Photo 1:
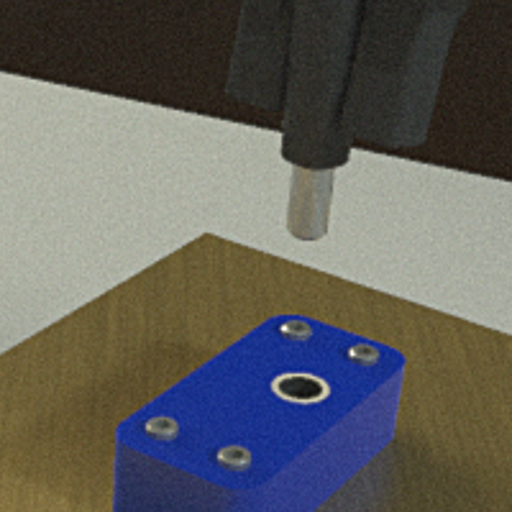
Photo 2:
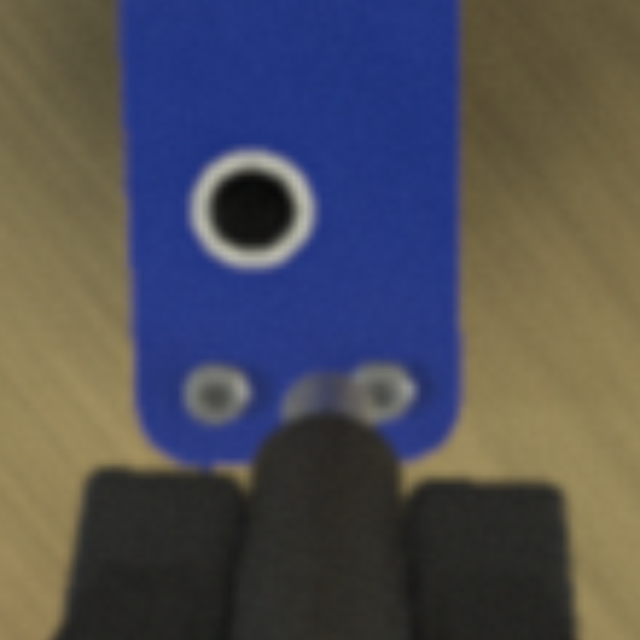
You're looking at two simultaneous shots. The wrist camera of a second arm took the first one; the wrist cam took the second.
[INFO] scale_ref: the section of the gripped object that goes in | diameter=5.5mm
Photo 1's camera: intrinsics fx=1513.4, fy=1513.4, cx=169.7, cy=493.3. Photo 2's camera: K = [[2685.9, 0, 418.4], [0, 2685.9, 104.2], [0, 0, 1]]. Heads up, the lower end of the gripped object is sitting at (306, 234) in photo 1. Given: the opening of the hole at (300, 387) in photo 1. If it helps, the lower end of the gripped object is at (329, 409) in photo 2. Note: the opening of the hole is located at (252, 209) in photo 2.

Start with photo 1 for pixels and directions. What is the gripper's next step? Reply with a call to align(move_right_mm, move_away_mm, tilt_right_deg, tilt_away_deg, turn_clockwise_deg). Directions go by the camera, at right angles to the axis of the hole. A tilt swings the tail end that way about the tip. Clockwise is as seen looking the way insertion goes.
align(1.6, -8.2, 0, 0, 0)
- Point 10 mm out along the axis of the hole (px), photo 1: (308, 322)
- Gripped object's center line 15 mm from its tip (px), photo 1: (318, 125)
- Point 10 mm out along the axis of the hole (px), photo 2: (245, 259)
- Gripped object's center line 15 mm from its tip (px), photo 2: (324, 515)
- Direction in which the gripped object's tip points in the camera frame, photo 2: [-0.02, -0.27, 0.96]
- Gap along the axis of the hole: 18 mm
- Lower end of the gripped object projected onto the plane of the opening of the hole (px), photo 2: (333, 303)
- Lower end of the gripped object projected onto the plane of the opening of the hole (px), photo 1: (292, 357)

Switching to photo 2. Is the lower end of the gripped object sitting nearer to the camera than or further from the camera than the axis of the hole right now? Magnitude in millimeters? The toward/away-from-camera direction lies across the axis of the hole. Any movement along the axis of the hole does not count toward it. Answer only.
6 mm further

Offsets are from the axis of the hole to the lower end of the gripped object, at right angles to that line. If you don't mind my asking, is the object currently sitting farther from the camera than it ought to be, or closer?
farther
